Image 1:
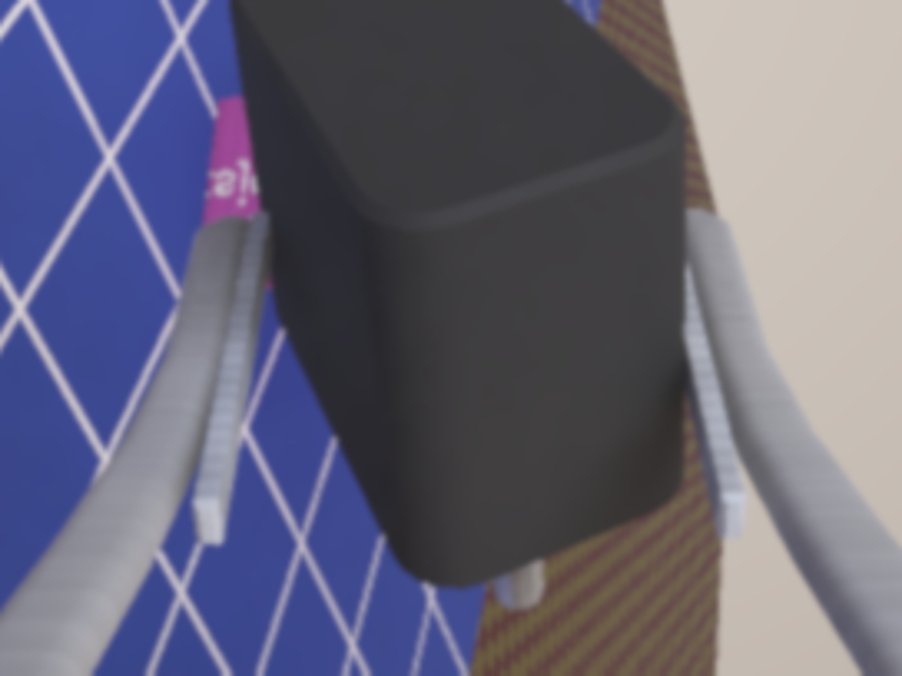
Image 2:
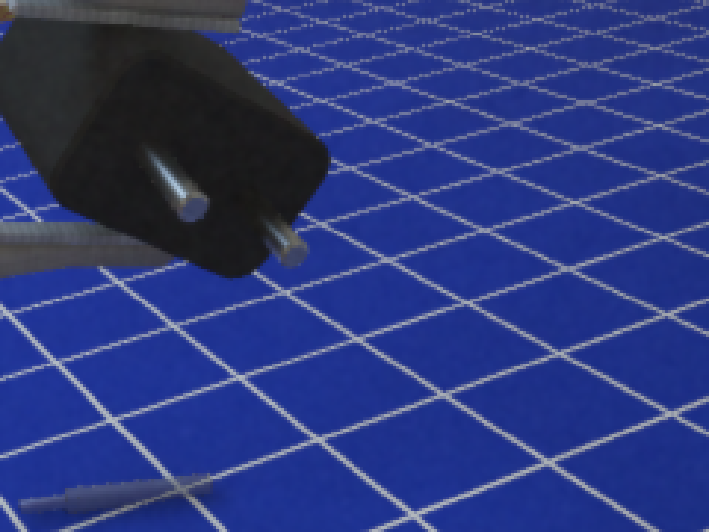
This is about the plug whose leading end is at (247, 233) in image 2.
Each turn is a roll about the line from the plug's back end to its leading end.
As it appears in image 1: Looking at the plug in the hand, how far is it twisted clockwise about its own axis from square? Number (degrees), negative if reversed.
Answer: -23.4

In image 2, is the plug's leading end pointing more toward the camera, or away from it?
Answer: toward
